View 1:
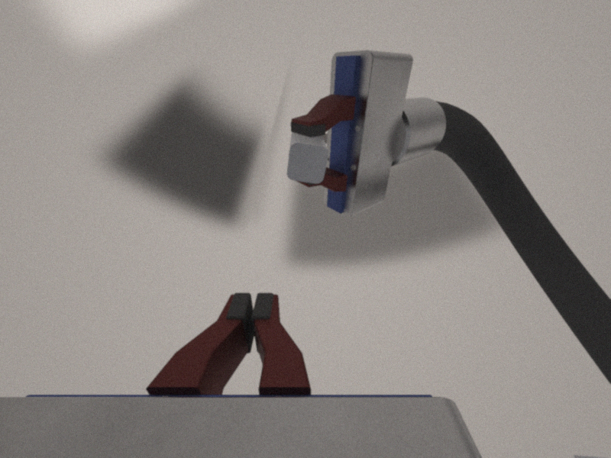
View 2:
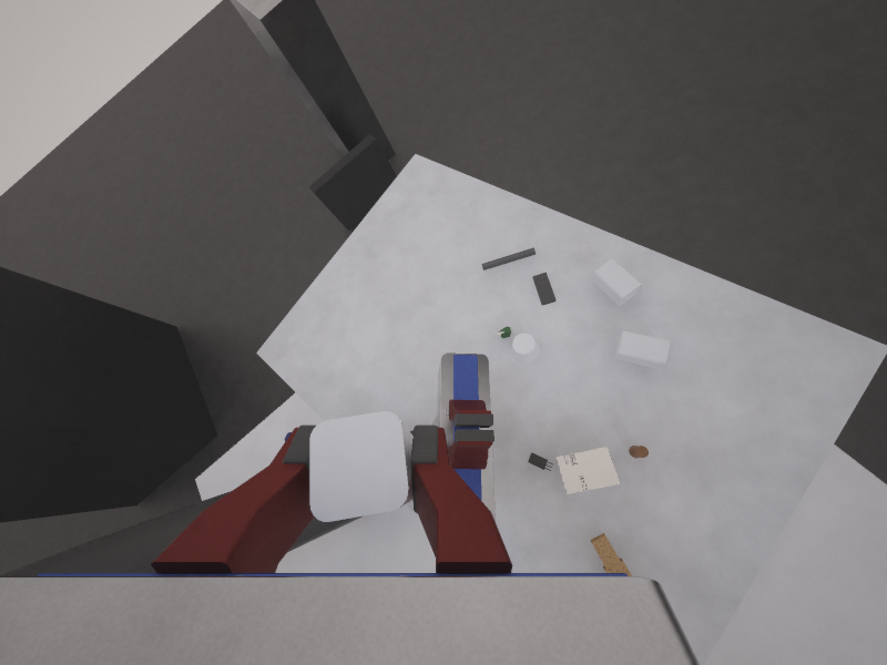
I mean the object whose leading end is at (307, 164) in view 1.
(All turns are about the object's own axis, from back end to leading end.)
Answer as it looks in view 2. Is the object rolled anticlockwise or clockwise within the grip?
Anticlockwise
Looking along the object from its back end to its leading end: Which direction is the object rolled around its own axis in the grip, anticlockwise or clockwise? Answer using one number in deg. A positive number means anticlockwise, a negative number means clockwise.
9
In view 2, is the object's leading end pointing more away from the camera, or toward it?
Away
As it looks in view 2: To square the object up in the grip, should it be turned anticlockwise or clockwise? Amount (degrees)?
Clockwise, 9°
